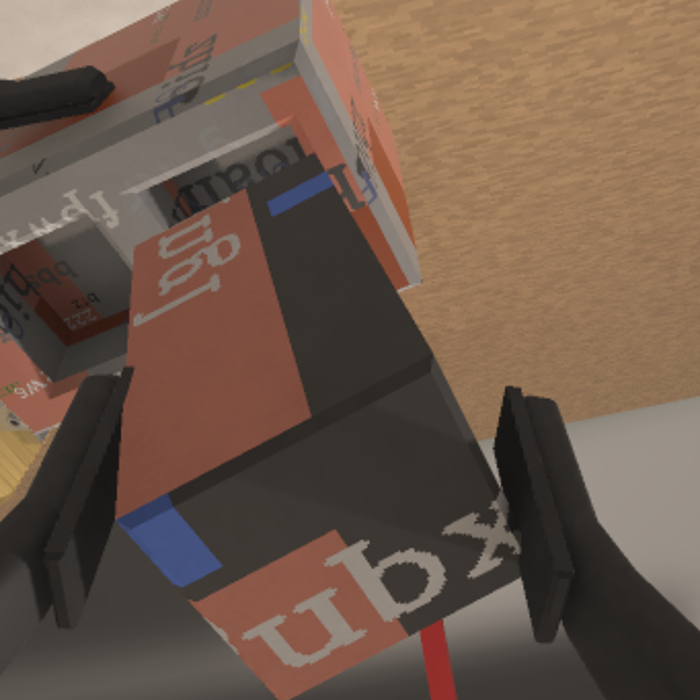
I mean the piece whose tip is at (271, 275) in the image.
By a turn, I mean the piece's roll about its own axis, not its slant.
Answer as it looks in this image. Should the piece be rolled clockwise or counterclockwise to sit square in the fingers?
Clockwise

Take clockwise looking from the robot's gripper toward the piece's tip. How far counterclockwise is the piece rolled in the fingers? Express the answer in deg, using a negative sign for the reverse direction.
29
